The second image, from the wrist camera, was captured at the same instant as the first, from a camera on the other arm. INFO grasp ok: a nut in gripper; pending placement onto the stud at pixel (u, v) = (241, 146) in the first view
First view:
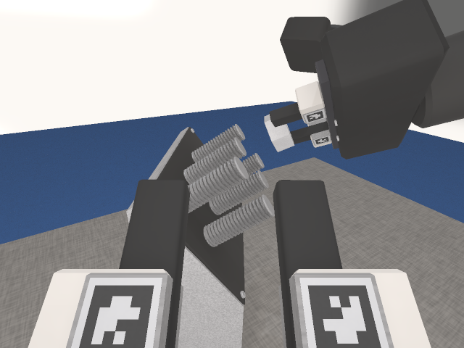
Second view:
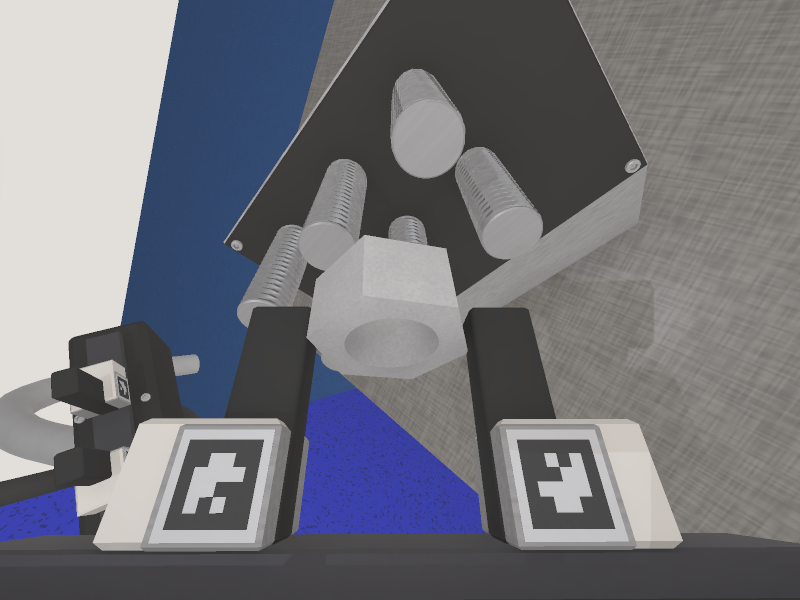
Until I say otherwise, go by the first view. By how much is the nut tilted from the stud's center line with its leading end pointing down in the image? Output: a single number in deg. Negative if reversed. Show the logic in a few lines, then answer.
Leading end at [270, 134]
10 mm back along its center line: [280, 130]
If it were straight, that would be at [279, 128]
The difference has a component of 1.6 px down in the image
At about 1.06 px/mm, that's 1.6 / 1.06 = 1.5 mm
Its tail end leans asin(1.5 / 10) = 9° that way, so its leading end points up in the image
Answer: -9
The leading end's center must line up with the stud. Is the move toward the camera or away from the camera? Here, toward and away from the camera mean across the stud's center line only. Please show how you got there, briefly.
The first view: leading end at [270, 134], stud at [241, 146]
The second view: leading end at [389, 288], stud at [327, 249]
Let g be the gap along the axis, d the offset away from the first view's camera, and s the offset downward in the first view
s ≈ 5.2 mm
In the first view it looks 29.9 mm out along the axis: 0.98 g + 0.18 d = 29.9
In the second view it looks 4.9 mm out along the axis: 0.57 g - 0.62 d + 0.54 s = 4.9
Solving: g = 26.6 mm, d = 21.1 mm
Answer: Toward
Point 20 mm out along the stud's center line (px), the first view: [260, 134]
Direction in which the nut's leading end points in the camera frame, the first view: [-0.89, 0.35, 0.29]
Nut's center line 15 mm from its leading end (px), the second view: [391, 338]
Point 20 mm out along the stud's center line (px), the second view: [316, 287]
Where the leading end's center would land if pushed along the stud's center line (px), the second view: [390, 234]
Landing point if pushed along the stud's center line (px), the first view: [247, 148]
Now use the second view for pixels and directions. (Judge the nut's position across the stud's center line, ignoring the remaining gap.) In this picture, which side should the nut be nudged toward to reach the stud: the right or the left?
It should be nudged toward the left.
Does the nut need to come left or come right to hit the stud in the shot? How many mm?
Left, 19.4 mm
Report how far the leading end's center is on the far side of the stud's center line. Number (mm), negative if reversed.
-9.5
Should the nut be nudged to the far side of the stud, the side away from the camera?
Yes
